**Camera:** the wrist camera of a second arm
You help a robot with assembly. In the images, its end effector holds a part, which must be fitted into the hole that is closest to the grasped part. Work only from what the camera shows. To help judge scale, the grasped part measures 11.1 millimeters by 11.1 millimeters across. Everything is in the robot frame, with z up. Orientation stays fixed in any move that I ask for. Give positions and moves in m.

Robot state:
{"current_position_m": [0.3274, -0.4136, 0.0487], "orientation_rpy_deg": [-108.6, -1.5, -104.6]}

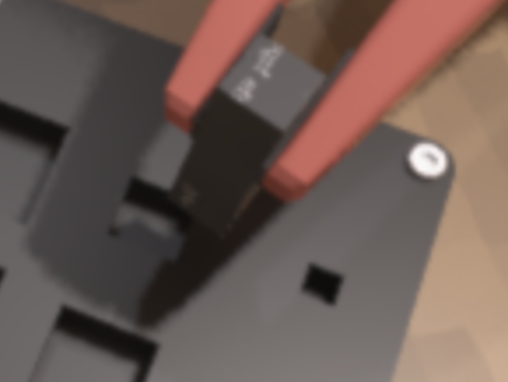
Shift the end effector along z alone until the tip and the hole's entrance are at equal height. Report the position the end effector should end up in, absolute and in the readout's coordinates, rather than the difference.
[0.3274, -0.4136, 0.0346]
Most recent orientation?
[-108.6, -1.5, -104.6]
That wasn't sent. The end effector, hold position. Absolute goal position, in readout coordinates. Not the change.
[0.3274, -0.4136, 0.0487]
